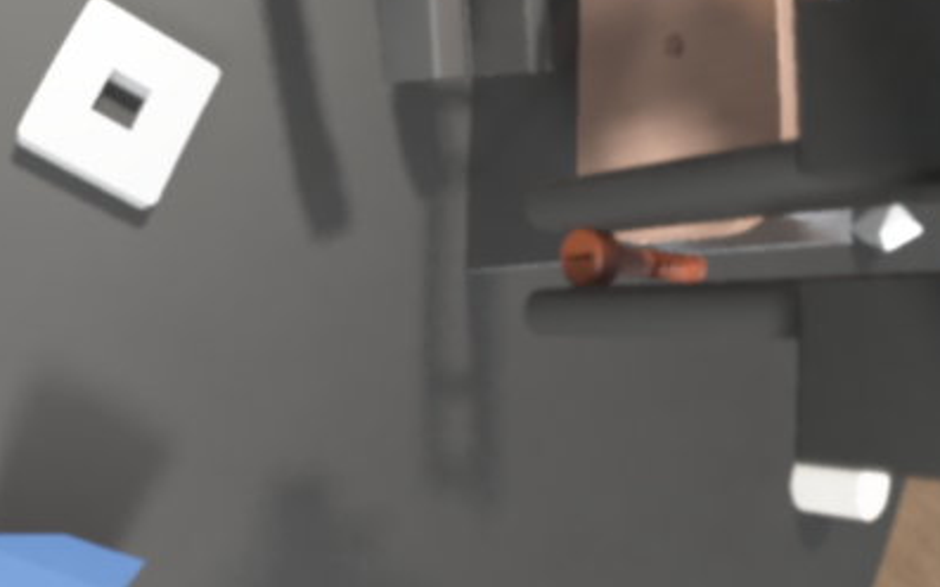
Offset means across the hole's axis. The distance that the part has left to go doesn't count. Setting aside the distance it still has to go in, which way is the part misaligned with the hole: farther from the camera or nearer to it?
Nearer
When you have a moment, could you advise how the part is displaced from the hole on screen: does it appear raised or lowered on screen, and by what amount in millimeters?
Lowered, 32.8 mm
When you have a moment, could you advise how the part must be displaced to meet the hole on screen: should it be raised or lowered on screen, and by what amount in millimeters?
Raised, 32.8 mm
